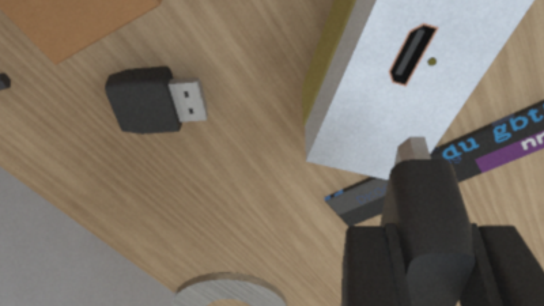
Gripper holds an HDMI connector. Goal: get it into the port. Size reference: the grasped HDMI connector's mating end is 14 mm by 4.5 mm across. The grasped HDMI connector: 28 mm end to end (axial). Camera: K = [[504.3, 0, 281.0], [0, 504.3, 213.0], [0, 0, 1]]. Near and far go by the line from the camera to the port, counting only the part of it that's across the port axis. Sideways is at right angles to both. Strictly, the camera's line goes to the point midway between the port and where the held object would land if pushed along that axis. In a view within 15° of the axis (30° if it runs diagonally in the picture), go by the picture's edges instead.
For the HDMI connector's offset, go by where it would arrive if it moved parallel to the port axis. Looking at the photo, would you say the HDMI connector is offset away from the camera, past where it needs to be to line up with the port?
Yes

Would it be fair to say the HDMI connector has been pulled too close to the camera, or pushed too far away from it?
pushed

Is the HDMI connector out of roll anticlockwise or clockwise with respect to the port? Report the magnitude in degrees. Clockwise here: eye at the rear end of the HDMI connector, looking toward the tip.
anticlockwise, 17.5°

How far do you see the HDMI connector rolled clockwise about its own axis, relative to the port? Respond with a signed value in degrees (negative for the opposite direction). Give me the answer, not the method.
-17.5

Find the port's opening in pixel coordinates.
[410, 55]

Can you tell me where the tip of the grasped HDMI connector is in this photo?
[405, 164]

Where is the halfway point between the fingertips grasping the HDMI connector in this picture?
[423, 243]

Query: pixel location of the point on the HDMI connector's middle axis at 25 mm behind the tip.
[429, 274]

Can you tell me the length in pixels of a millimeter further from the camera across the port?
3.9

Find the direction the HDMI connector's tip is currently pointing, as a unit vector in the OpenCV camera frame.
[0.01, -0.75, 0.67]

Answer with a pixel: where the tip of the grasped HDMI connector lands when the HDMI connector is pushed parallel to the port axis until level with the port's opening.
[386, 76]

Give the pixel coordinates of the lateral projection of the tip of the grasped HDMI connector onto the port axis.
[435, 143]

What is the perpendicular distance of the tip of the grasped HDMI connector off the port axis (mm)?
7.0 mm
